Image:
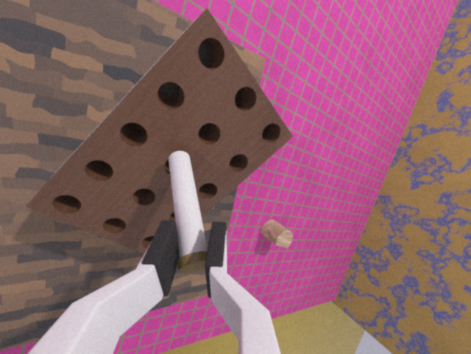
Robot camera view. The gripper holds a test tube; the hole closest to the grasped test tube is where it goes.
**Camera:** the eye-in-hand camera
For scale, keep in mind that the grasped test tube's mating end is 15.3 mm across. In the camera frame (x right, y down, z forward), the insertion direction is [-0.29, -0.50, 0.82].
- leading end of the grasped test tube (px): (179, 157)
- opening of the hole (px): (175, 166)
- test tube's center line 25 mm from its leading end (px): (183, 183)
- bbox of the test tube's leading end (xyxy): [169, 151, 188, 163]
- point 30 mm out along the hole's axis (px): (178, 186)
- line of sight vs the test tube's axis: 46 degrees
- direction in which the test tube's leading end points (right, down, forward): [-0.27, -0.77, 0.57]
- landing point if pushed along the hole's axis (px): (178, 153)
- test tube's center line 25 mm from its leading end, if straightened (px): (181, 173)

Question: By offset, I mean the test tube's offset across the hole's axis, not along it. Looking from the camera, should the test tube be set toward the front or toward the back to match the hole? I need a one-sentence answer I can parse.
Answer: It should be set toward the back.

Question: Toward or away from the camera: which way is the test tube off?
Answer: Toward the camera

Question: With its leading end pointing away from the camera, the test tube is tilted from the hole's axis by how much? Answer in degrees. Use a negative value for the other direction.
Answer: -21

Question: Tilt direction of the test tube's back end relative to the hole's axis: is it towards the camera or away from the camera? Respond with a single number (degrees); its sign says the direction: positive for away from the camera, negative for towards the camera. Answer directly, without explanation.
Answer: 21

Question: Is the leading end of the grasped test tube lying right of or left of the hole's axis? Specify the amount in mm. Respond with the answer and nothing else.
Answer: 3.4 mm right

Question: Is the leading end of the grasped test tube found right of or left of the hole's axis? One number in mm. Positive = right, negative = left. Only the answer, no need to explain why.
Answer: 3.4
